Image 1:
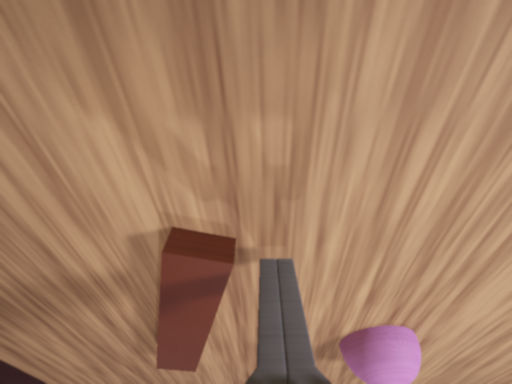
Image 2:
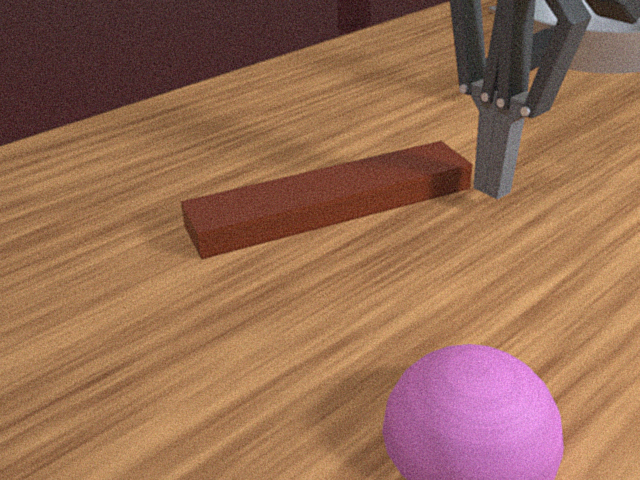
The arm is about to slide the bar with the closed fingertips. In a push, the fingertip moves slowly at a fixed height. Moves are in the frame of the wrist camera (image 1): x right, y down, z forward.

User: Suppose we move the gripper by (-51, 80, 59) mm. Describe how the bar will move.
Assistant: It slides along with almost no turn.

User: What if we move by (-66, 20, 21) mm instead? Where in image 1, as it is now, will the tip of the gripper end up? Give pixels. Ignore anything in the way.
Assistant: (169, 286)
